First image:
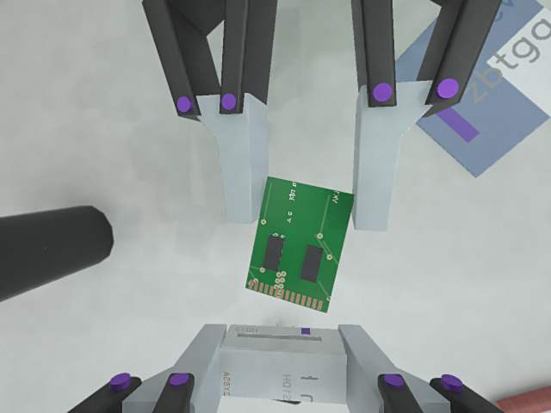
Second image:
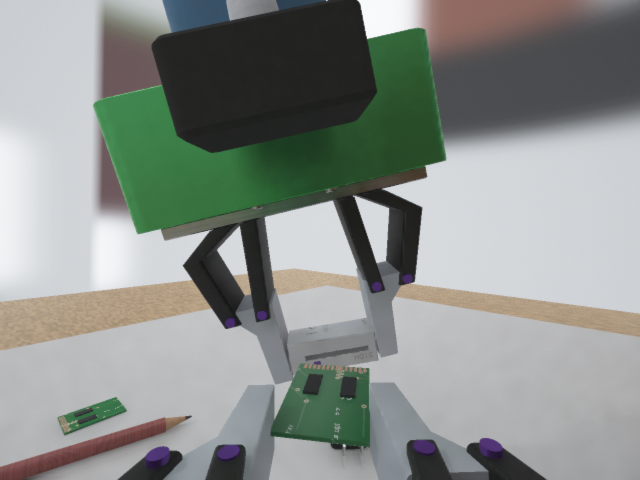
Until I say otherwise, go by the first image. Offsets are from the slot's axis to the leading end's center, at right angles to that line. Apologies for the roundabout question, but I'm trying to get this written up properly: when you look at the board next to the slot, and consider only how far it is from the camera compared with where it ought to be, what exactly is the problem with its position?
It's too close to the camera
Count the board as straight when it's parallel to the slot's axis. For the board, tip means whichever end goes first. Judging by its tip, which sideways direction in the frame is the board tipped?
Left
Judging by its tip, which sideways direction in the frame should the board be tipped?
Right
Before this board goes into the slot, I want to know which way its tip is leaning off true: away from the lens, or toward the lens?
Away from the lens
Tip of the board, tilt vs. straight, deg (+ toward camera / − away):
-4°
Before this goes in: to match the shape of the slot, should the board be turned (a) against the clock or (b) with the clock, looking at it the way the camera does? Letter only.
a
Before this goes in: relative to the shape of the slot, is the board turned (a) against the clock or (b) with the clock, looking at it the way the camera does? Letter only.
b
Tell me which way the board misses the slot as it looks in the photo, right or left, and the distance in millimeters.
Right, 2.4 millimeters
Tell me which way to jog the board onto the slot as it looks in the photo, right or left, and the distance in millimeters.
Left, 2.4 millimeters
